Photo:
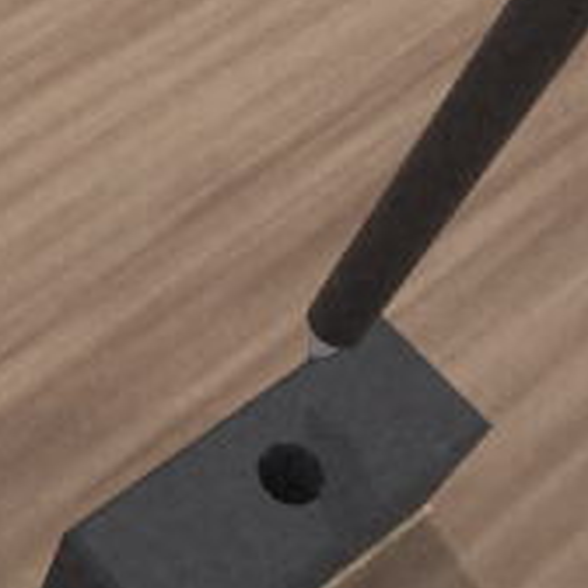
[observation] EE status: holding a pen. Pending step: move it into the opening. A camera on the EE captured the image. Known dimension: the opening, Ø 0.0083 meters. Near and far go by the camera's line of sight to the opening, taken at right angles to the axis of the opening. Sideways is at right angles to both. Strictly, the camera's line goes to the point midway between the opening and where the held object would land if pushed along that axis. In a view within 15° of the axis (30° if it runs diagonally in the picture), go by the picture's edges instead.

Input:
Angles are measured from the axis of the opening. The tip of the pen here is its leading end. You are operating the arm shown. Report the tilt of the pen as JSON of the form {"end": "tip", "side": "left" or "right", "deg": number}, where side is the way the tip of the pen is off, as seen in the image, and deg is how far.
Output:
{"end": "tip", "side": "left", "deg": 2}
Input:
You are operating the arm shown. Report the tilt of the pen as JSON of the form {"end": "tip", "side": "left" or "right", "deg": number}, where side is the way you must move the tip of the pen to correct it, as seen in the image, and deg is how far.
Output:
{"end": "tip", "side": "right", "deg": 2}
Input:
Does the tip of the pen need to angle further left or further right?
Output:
Further right
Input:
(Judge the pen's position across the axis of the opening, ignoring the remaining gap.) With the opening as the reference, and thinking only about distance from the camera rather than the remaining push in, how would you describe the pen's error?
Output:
Further from the camera than the target
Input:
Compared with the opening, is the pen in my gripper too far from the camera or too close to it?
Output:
It's too far from the camera.
